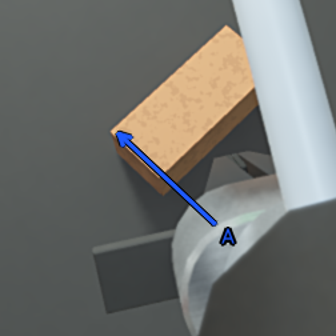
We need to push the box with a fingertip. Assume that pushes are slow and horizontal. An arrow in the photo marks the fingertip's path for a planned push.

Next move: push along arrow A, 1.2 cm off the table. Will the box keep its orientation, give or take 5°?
No
